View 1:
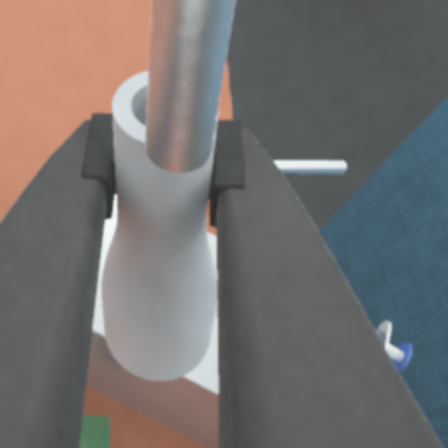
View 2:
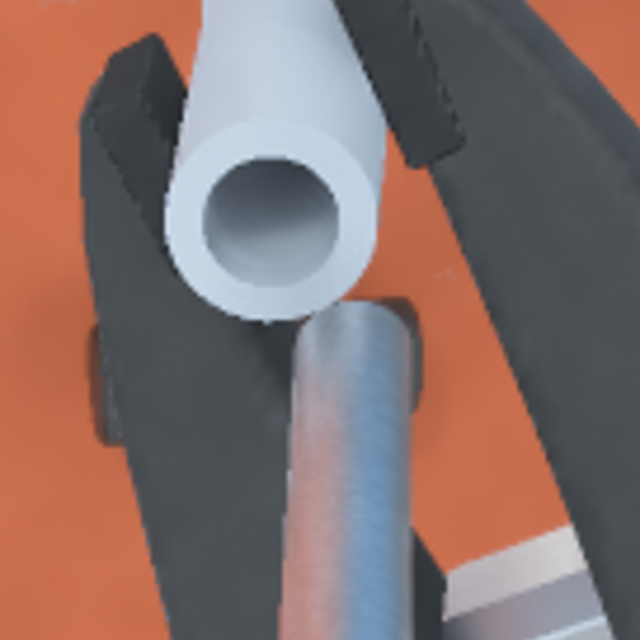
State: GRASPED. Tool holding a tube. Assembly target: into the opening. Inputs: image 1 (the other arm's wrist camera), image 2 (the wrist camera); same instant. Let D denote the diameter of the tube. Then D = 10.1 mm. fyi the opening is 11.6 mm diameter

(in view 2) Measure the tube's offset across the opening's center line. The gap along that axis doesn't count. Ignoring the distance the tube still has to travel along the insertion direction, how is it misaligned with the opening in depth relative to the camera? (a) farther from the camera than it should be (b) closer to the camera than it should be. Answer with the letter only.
a

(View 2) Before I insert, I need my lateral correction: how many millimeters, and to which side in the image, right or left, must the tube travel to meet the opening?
8 mm, left

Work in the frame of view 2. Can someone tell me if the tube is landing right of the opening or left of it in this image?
It's landing right of it.

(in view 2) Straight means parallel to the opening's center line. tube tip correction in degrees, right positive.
3

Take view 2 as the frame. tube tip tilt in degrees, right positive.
-3
